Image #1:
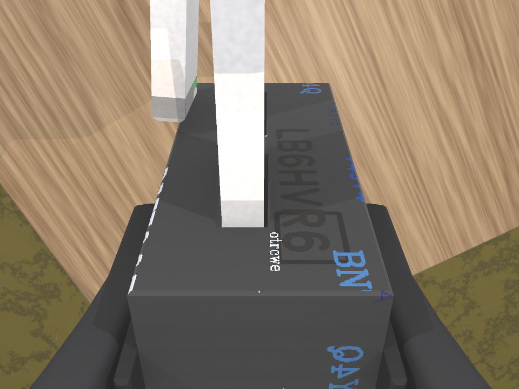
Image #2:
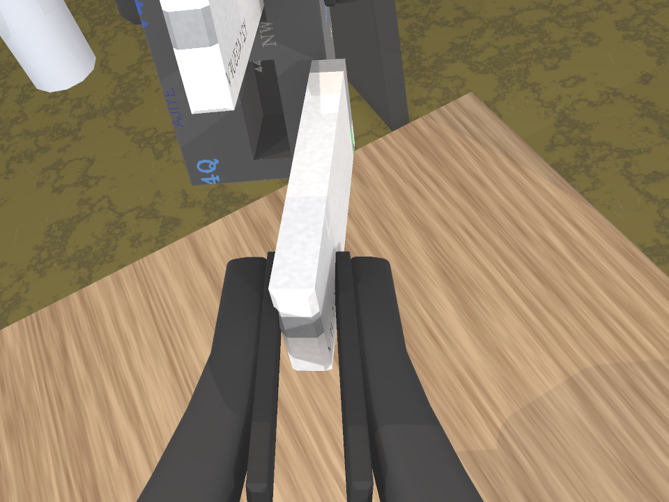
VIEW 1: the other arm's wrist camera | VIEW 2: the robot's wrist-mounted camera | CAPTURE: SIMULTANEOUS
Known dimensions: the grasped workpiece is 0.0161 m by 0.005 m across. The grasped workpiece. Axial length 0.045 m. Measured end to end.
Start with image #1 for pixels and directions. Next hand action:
Tilt the grasped workpiece's rear end 5° left and 7° to the near side, pivoting on its tip. Move the grasped workpiece 12 mm right. Then slide it straight in.
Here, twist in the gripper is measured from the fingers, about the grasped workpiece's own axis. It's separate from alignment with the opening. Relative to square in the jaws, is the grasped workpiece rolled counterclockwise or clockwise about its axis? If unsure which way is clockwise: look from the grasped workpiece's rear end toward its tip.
Counterclockwise
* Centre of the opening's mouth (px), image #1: [248, 111]
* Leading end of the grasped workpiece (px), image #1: [176, 108]
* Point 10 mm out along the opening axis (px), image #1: [247, 53]
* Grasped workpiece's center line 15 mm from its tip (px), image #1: [176, 13]
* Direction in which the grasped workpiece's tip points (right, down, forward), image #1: [-0.08, 0.90, 0.44]
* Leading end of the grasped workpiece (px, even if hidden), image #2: [334, 101]
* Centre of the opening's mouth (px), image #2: [263, 112]
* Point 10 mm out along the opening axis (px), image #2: [256, 145]
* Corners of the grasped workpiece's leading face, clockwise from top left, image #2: [318, 61], [340, 60], [350, 137], [329, 137]
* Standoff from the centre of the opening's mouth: 1 mm
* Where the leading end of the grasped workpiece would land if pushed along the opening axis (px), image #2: [335, 97]
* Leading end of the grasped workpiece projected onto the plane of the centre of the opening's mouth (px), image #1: [177, 115]
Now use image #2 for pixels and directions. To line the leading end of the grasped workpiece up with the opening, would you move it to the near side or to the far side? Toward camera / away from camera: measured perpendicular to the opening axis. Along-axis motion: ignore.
Far side
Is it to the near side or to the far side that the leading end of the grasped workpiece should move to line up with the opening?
Far side
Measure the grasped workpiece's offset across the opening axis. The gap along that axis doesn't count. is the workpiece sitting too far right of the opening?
yes
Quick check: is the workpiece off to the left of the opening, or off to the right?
It's off to the right.
